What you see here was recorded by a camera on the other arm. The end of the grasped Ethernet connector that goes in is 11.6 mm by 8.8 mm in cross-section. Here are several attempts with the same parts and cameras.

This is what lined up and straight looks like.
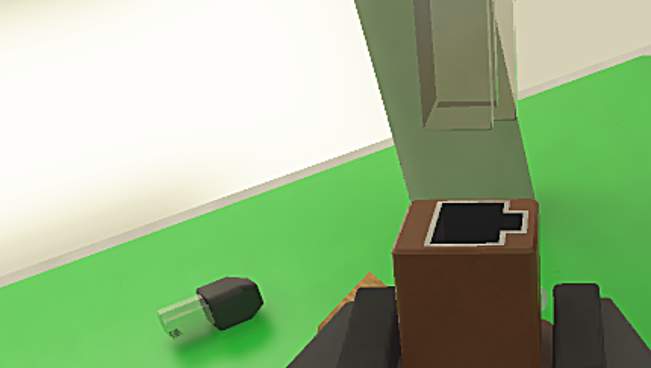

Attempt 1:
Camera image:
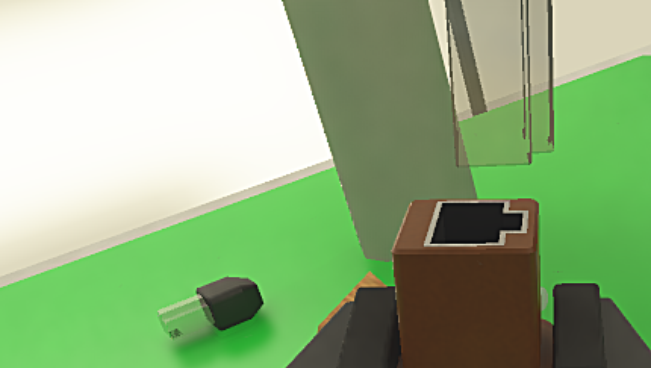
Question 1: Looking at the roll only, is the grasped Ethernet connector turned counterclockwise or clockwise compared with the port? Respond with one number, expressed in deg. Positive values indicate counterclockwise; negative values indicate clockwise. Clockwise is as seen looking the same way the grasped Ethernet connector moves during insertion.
5

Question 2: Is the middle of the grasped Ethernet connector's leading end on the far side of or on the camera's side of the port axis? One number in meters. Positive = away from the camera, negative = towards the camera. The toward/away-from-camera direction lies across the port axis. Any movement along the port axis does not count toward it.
-0.0109

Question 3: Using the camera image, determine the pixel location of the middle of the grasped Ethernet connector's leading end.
(492, 147)

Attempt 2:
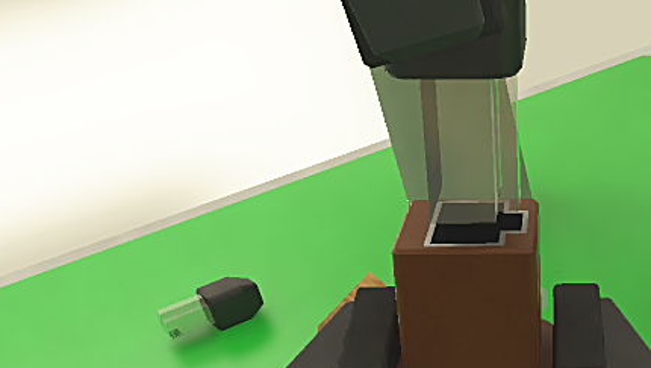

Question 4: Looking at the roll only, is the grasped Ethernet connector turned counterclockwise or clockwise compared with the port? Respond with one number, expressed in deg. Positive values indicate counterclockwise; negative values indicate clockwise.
0

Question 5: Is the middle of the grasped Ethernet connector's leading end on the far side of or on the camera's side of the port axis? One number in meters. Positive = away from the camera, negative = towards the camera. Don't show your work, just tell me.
0.0000

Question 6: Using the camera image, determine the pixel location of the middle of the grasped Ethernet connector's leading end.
(467, 205)

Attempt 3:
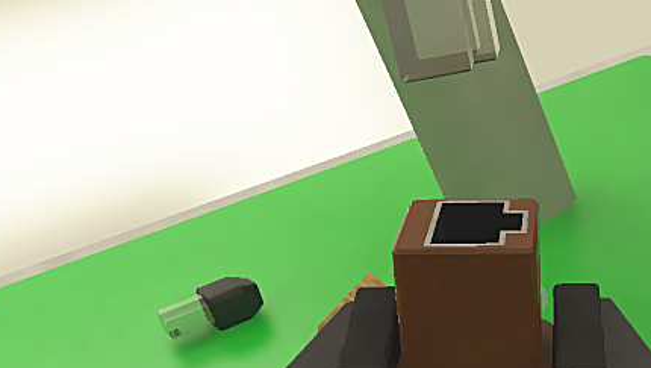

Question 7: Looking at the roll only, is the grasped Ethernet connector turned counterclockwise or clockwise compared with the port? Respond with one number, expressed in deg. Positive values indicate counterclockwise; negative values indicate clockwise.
0

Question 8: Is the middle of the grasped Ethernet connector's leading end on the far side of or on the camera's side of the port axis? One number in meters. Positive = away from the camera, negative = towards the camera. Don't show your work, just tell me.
-0.0010

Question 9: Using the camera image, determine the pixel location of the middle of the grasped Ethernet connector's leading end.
(443, 65)

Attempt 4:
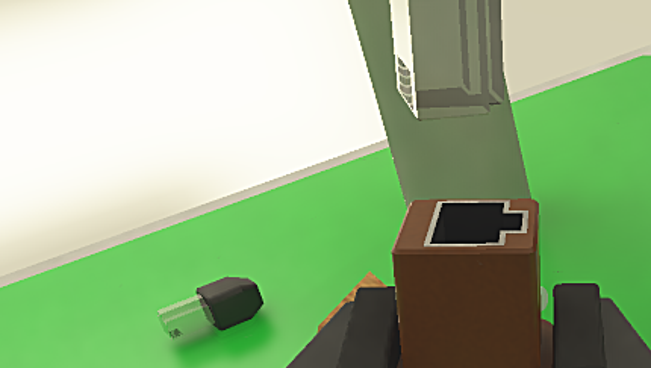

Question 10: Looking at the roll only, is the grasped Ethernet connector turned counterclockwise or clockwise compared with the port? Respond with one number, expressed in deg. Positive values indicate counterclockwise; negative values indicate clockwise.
17

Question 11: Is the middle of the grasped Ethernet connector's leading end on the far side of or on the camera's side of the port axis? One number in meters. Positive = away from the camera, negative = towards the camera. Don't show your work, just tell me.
-0.0053

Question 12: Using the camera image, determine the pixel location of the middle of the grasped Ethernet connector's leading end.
(441, 103)

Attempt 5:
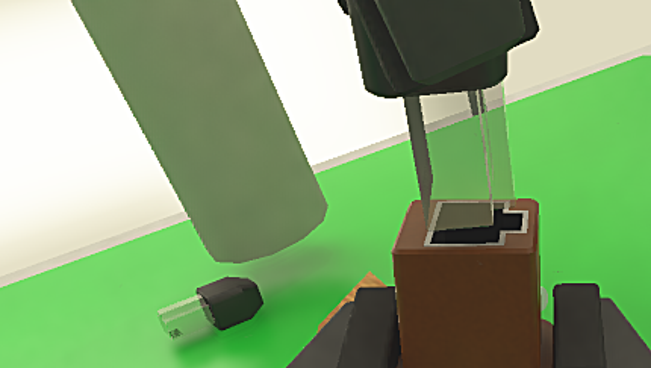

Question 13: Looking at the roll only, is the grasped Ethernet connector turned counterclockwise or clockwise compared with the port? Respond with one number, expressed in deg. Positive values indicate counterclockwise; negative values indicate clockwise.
2

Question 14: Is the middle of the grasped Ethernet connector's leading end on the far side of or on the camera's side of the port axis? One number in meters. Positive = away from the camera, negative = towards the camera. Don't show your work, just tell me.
-0.0024

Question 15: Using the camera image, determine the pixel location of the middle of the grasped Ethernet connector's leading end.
(462, 202)

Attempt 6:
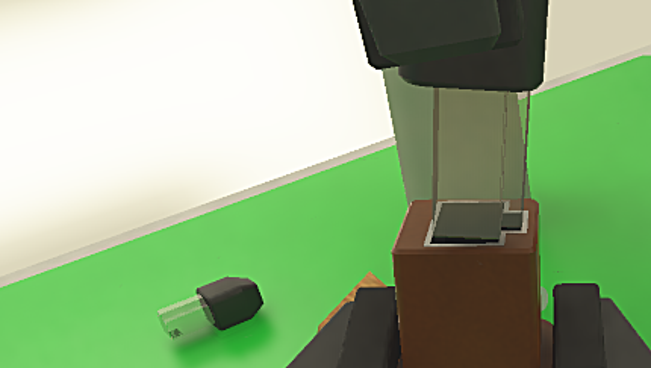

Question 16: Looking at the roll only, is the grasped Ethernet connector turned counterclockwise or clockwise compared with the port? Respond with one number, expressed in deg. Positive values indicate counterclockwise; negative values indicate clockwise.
3

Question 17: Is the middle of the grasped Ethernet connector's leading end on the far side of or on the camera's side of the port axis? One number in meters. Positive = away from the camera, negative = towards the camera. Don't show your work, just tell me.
-0.0046

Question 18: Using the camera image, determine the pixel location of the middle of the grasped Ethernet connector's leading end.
(467, 217)

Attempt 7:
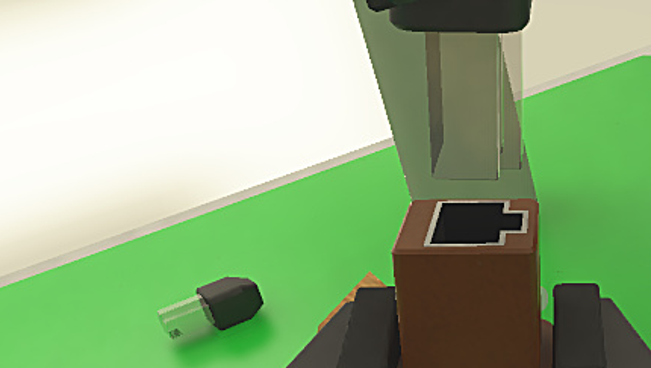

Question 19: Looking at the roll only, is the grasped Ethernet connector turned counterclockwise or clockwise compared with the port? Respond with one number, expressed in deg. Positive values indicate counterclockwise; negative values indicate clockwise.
0

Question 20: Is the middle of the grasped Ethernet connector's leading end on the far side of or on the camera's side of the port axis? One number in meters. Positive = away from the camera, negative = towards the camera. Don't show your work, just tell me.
0.0015

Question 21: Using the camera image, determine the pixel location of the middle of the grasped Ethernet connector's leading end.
(469, 161)
